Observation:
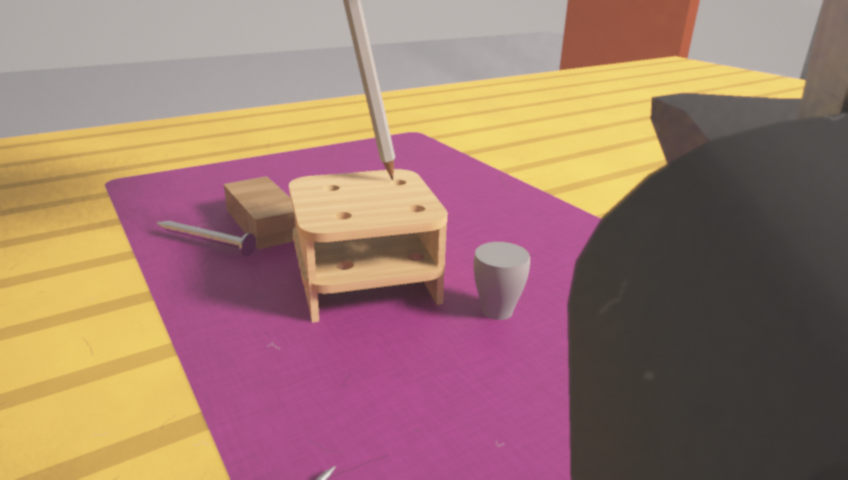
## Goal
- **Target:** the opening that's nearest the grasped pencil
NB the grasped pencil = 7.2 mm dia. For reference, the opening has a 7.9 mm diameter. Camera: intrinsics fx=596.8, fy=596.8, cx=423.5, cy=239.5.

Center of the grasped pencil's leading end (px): x=392, y=180
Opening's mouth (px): x=398, y=182
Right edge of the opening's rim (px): x=406, y=182
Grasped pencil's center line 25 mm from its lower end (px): x=381, y=130
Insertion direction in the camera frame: [-0.02, 0.89, 0.45]
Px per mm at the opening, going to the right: 2.1

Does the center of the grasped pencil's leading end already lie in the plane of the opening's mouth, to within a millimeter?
Yes
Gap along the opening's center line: 0 mm
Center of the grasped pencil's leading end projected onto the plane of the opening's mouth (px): x=392, y=180

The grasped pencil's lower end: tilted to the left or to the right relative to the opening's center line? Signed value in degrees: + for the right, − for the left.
12

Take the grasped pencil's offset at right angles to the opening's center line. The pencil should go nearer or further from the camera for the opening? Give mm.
Nearer, 2 mm.

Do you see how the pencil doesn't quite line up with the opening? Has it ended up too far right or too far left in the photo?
It's ended up too far left.

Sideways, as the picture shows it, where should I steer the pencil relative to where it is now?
Further right

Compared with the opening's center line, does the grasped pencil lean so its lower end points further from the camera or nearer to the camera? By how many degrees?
1° further
